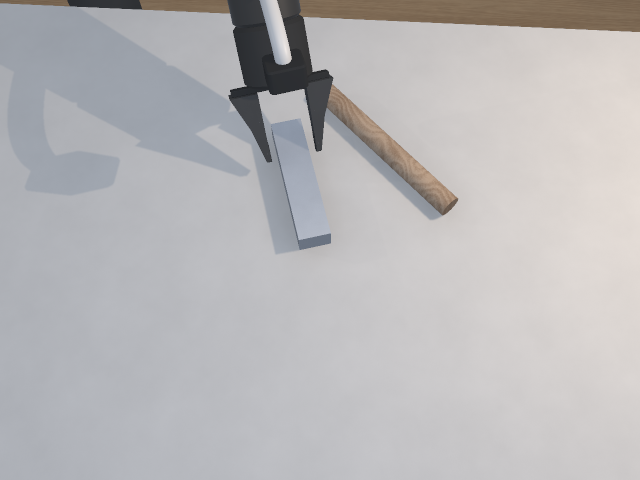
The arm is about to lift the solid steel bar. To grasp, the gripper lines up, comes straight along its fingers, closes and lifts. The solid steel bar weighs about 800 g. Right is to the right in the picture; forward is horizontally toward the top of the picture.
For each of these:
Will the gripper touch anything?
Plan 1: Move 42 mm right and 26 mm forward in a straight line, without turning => Yes
